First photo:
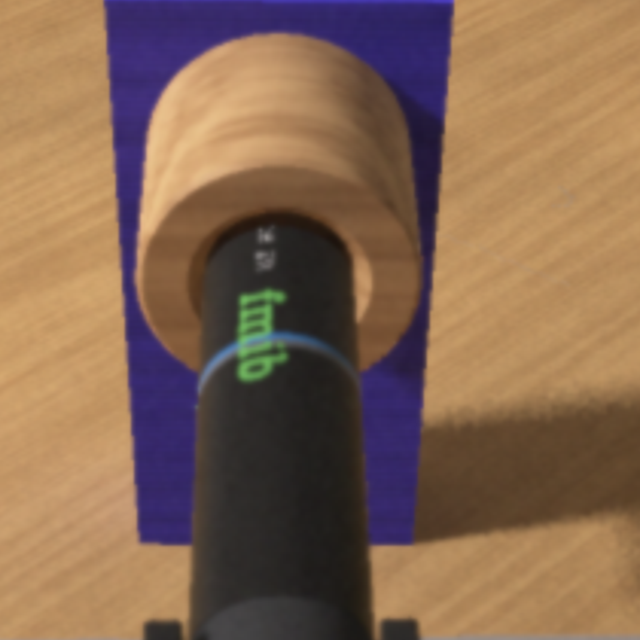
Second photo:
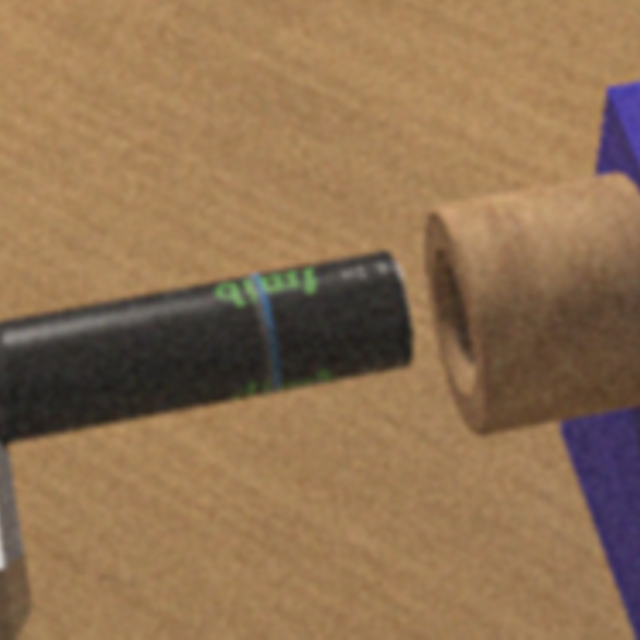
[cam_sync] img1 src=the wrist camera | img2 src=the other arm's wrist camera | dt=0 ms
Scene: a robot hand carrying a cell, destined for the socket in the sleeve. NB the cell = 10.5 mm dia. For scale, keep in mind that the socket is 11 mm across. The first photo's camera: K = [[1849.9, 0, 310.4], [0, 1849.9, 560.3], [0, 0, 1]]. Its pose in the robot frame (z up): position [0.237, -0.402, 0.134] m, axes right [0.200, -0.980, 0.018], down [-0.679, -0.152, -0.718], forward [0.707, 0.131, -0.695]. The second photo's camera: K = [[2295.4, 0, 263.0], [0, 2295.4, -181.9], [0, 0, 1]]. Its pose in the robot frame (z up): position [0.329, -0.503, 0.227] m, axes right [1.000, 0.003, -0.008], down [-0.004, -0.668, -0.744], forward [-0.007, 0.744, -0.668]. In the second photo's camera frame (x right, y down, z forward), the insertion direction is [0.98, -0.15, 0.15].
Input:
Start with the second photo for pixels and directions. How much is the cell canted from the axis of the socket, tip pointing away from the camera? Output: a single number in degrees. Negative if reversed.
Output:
0
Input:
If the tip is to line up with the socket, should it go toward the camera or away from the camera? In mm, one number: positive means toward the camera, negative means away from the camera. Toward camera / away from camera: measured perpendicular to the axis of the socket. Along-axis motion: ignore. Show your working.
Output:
The second photo: tip at (400, 307), socket at (453, 321)
The first photo: tip at (278, 287), socket at (279, 285)
Let g be the gap along the axis, d the offset away from the second photo's camera, and s the offset downward in the second photo
s ≈ -2.0 mm
In the second photo it looks 4.3 mm out along the axis: 0.98 g + 0.2 d = 4.3
In the first photo it looks 0.0 mm across the axis (right is positive): -0.58 d + 0.82 s = 0.0
Solving: g = 5.0 mm, d = -2.8 mm
Final answer: -2.8
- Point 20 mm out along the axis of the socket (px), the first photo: (280, 468)
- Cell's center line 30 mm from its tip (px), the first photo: (281, 598)
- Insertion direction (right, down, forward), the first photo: [-0.02, -0.70, 0.72]
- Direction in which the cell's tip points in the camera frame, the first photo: [-0.02, -0.70, 0.72]
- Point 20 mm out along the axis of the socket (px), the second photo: (235, 362)
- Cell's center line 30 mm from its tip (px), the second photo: (65, 370)
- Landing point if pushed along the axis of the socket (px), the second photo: (454, 297)
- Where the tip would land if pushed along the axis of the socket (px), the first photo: (278, 246)
